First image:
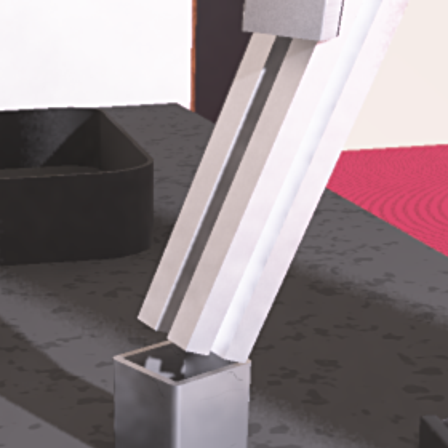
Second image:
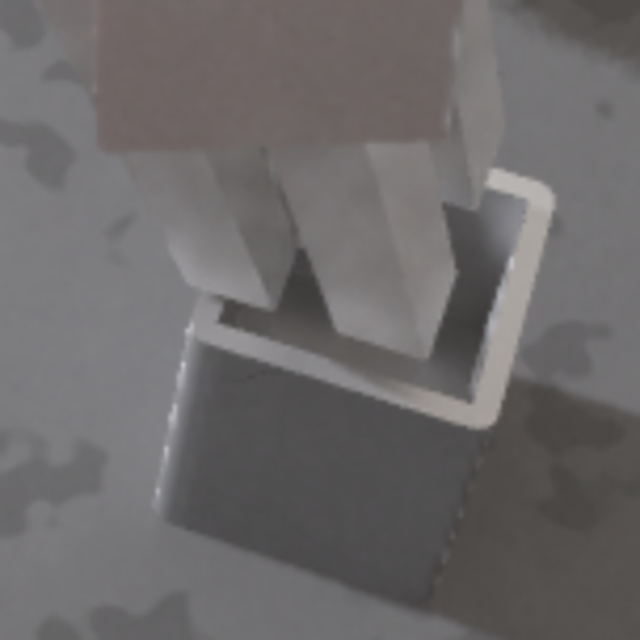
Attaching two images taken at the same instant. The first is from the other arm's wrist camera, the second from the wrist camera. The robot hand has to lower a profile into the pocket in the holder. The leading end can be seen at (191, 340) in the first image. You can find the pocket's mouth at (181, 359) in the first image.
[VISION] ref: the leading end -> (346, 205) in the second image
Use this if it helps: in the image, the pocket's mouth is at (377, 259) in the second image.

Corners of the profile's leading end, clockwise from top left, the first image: (137, 318), (195, 331), (245, 363), (185, 350)
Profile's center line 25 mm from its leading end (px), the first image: (232, 243)
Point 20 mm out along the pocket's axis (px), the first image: (182, 280)
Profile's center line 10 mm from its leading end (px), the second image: (334, 167)
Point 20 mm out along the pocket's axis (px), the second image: (418, 110)
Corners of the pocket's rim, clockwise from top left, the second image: (287, 124), (529, 199), (473, 404), (216, 323)
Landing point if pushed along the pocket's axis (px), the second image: (336, 247)
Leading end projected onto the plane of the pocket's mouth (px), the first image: (190, 363)
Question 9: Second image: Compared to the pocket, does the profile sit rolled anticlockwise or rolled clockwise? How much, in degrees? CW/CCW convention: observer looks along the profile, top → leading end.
Clockwise, 4°
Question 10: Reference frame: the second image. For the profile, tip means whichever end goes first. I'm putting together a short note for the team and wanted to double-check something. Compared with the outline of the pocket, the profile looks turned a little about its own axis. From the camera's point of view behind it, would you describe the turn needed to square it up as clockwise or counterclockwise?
Counterclockwise
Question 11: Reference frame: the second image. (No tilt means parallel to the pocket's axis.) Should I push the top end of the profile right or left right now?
Right
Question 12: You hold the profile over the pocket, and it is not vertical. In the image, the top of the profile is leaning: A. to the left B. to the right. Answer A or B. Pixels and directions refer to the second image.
A
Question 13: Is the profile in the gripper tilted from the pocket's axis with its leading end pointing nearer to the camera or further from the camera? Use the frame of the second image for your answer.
Further
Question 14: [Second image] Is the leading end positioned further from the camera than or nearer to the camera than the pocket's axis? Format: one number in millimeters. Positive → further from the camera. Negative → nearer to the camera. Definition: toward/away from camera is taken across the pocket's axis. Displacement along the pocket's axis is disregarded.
0
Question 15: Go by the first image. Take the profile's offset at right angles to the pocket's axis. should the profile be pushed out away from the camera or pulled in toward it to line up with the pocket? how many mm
pushed out away from the camera, 3 mm
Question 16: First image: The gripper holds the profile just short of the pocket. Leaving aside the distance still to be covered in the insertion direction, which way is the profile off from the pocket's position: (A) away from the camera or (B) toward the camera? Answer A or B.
B
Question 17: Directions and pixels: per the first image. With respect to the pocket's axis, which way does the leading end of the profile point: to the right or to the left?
Left
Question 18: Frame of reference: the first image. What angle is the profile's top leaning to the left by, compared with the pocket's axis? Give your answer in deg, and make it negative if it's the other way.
-22
